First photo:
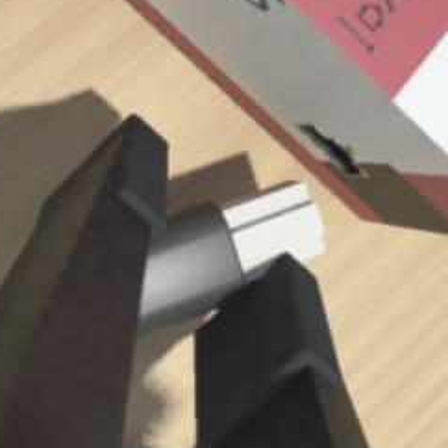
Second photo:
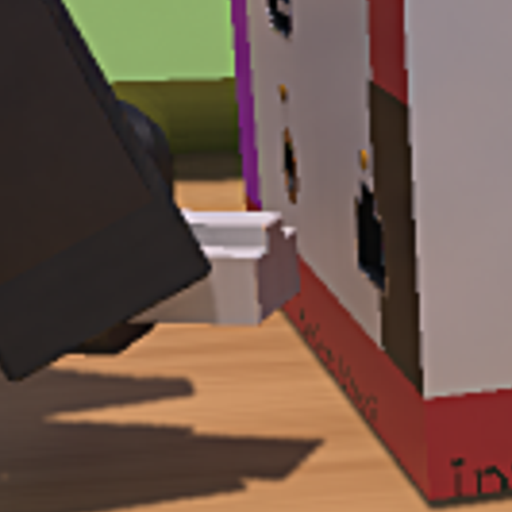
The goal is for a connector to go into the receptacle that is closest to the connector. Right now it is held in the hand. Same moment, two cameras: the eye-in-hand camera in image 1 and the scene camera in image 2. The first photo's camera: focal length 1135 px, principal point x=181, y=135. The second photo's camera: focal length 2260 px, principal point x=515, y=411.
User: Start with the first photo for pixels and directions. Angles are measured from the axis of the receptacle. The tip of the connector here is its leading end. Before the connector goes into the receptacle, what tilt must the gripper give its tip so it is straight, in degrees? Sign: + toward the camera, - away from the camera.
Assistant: +11.0°

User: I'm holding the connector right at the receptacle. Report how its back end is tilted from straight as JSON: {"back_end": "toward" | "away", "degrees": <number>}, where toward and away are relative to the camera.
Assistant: {"back_end": "toward", "degrees": 11.0}

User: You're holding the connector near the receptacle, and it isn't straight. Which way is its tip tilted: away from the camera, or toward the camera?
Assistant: away

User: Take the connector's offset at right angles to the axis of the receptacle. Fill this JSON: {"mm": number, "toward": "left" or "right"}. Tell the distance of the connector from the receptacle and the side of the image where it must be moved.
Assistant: {"mm": 4, "toward": "left"}

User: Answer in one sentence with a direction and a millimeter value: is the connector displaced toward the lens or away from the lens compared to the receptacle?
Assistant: It is displaced 2 mm away from the lens.

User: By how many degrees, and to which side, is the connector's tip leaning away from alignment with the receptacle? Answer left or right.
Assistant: 28.9 degrees, right

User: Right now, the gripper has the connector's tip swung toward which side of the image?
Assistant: Right

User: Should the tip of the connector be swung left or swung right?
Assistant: It should be swung left.
